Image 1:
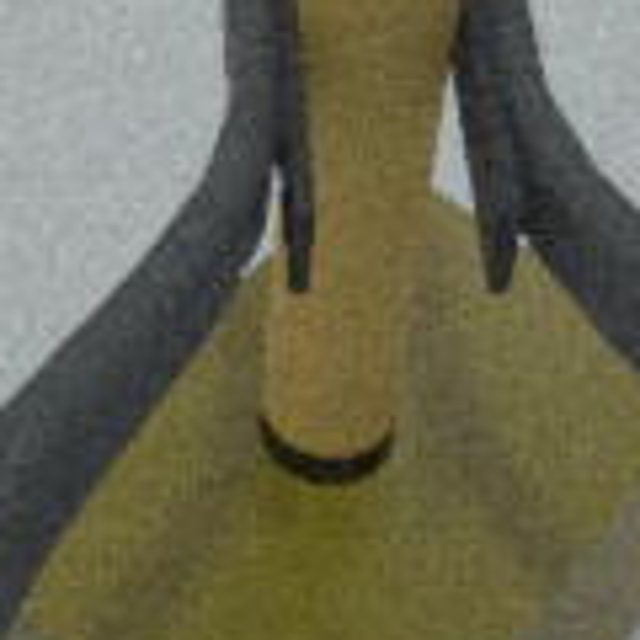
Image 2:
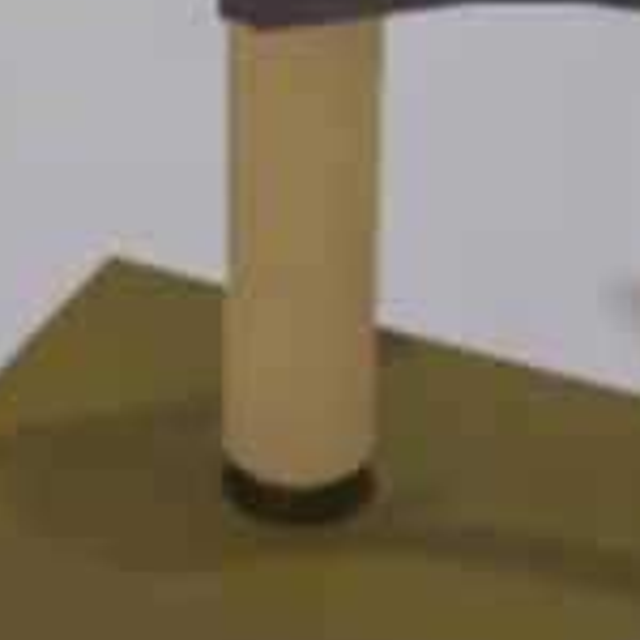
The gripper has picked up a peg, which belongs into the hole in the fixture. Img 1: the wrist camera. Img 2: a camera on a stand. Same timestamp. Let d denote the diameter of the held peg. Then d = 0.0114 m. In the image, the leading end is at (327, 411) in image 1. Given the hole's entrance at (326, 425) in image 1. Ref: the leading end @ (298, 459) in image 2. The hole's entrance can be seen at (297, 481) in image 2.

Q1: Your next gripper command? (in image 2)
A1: It's lined up and straight, so push it straight in.
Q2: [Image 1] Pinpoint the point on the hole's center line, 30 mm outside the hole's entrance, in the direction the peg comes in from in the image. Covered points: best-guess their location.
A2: (352, 197)
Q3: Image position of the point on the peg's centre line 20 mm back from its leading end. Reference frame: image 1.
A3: (345, 263)
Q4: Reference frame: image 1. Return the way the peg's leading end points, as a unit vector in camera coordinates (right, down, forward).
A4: [0.00, 0.74, 0.67]
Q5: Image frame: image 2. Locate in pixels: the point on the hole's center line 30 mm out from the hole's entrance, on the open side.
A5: (303, 142)
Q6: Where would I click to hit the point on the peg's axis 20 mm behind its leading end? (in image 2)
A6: (301, 235)
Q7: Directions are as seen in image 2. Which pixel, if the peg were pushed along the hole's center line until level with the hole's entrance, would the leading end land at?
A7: (297, 481)
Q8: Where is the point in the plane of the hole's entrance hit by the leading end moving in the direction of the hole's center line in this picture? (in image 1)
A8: (326, 425)
